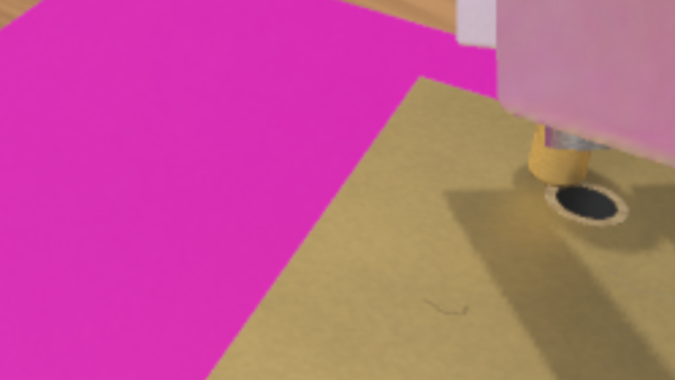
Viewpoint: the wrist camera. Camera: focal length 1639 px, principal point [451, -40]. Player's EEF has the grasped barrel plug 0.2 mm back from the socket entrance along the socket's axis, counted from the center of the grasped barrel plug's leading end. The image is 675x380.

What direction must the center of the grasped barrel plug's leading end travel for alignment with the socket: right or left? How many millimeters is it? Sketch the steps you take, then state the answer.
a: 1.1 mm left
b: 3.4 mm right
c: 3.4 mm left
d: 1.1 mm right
Lower end at [555, 177], socket at [586, 202]
Gap along the axis ≈ 0.2 mm
Pushed straight in, it lands at [554, 179]
Its miss has a component of 36.6 px left
Scale that way ≈ 10.8 px/mm
Offset = 36.6 / 10.8 = 3.4 mm
Final answer: b
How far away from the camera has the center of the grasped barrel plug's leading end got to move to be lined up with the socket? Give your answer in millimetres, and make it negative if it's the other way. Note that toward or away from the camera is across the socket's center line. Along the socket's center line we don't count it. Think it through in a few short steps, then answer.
Lower end at [555, 177], socket at [586, 202]
Gap along the axis ≈ 0.2 mm
Pushed straight in, it lands at [554, 179]
Its miss has a component of 13.9 px away from the camera
Scale that way ≈ 5.07 px/mm
Offset = 13.9 / 5.07 = 2.7 mm
Final answer: -2.7
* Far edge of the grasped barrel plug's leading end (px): [557, 167]
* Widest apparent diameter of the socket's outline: 64 px
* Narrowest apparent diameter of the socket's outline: 30 px
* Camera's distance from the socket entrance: 15.3 cm
